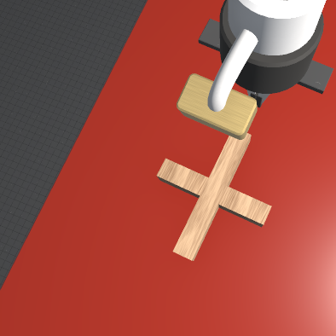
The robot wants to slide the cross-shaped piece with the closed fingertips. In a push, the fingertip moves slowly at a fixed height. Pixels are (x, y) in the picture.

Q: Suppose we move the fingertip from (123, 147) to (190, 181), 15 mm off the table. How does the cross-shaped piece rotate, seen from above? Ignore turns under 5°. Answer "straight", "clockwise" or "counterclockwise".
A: straight
